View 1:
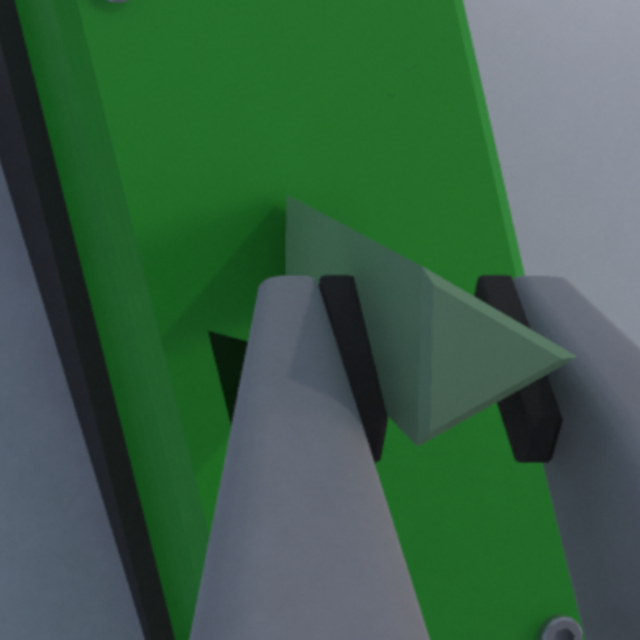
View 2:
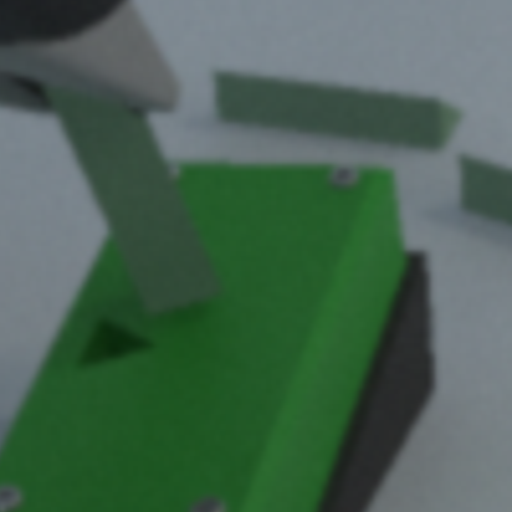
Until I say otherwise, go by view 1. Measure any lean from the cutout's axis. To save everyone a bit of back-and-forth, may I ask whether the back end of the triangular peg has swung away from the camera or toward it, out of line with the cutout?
Toward
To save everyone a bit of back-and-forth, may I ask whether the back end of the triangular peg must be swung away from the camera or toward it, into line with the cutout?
Away
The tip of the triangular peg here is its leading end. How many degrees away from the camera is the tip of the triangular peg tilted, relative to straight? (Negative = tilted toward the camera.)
10°
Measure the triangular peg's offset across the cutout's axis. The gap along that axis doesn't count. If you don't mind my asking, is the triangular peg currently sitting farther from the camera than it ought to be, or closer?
farther
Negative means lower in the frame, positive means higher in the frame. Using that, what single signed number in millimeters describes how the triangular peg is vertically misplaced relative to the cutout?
+12.4 mm
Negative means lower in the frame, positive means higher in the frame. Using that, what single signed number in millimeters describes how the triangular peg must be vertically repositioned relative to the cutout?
-12.4 mm
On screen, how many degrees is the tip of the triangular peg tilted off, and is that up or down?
6°, up
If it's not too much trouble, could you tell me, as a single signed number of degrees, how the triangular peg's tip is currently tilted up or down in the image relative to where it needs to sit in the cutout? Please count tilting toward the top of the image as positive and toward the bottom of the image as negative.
+6°
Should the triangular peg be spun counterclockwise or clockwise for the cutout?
Counterclockwise
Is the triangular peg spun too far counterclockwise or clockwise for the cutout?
Clockwise
